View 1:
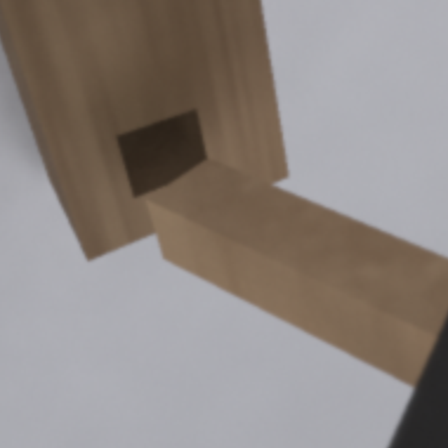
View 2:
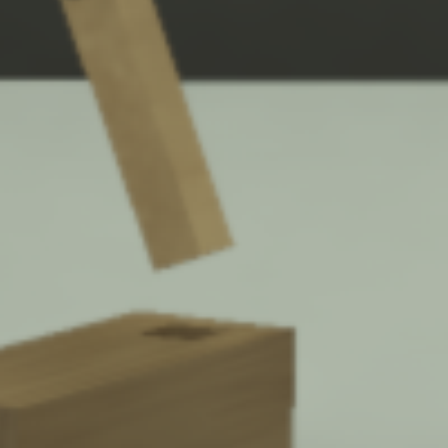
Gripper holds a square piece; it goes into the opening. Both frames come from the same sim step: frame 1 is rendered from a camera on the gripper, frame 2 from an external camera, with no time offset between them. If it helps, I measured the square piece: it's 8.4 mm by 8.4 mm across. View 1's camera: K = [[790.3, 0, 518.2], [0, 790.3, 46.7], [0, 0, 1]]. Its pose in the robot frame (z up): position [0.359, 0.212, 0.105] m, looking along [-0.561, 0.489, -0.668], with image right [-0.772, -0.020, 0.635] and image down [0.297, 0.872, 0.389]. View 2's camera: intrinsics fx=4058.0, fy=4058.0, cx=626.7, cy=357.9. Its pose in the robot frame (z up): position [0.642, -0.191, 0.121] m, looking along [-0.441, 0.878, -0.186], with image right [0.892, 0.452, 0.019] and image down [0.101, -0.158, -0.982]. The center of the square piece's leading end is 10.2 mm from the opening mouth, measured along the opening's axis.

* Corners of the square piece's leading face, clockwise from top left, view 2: x=153, y=272, x=202, y=255, x=235, y=245, x=187, y=262
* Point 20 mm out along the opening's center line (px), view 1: x=229, y=245
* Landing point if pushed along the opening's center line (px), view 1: x=156, y=163
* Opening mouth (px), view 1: x=165, y=153
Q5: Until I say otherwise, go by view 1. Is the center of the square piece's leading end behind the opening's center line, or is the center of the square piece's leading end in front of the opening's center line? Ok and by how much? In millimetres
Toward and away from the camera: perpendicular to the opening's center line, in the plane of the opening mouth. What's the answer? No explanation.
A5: 1 mm behind
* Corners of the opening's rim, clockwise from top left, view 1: x=115, y=136, x=196, y=108, x=209, y=169, x=133, y=198
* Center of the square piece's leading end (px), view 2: x=194, y=258
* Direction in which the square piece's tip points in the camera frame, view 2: [0.32, 0.95, 0.04]
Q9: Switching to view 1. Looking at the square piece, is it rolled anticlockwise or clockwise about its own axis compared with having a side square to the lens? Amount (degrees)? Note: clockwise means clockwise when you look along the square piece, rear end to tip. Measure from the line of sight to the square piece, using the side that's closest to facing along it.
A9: 36 degrees clockwise
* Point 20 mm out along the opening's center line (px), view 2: x=182, y=187
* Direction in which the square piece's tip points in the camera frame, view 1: [-0.87, -0.23, 0.43]
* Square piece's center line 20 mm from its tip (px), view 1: x=322, y=271
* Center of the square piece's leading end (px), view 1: x=186, y=207
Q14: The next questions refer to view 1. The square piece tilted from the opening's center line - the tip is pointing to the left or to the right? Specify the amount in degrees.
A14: 21 degrees left
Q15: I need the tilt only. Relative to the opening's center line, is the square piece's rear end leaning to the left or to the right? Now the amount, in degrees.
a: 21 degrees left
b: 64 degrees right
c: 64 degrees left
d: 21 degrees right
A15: d
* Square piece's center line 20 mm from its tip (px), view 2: x=147, y=120
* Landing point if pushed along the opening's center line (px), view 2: x=194, y=332
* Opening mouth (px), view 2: x=183, y=332
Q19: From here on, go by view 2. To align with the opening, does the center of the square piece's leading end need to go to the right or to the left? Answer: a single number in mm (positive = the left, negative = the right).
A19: +2
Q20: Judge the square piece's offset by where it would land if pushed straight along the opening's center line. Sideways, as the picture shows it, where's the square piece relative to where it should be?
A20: Too far right
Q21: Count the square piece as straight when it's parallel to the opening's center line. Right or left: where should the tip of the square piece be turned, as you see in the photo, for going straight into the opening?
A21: left
